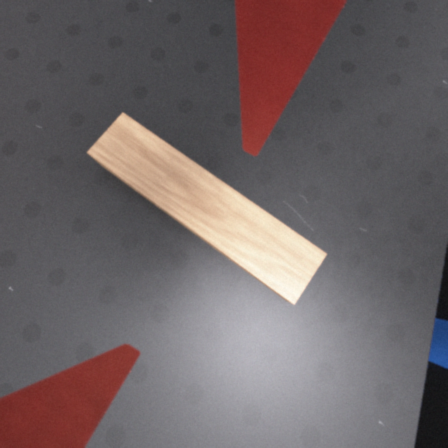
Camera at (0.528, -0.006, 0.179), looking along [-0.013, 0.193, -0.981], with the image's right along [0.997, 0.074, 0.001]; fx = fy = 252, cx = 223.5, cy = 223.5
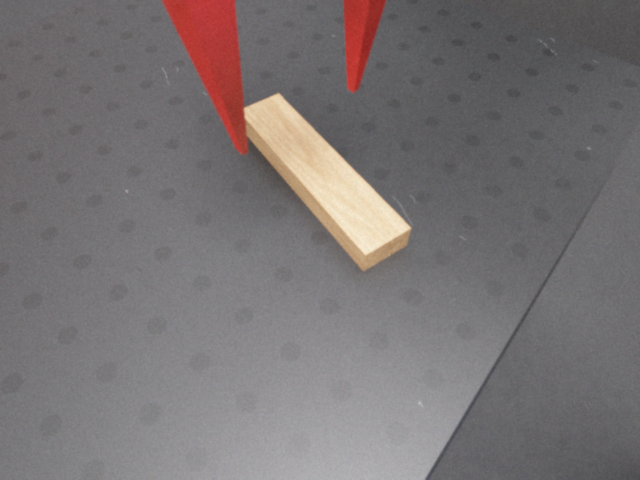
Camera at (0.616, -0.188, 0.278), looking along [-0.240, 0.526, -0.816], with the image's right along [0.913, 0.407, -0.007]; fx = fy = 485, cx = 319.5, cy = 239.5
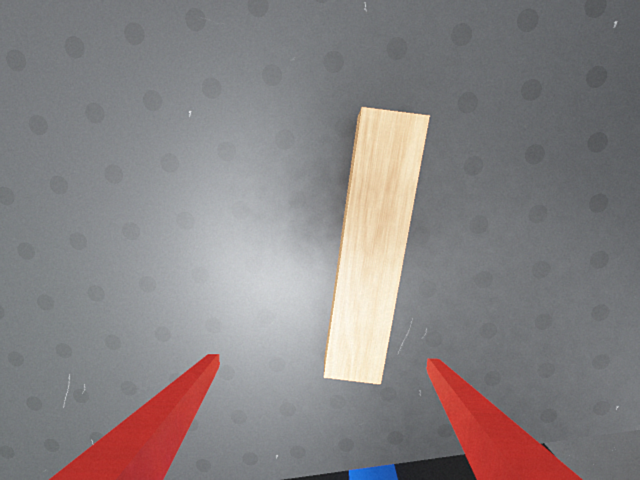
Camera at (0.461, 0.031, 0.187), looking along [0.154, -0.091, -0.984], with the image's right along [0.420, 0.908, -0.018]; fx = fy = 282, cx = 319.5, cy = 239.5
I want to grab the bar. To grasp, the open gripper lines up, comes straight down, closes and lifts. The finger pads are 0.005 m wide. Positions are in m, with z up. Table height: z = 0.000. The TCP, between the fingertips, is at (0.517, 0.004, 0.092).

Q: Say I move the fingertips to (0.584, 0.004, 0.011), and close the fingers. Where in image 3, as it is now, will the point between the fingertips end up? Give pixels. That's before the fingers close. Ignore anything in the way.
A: (365, 370)

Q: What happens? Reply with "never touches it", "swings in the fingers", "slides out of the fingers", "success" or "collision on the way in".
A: success

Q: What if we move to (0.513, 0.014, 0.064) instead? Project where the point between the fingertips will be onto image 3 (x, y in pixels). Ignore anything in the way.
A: (339, 308)
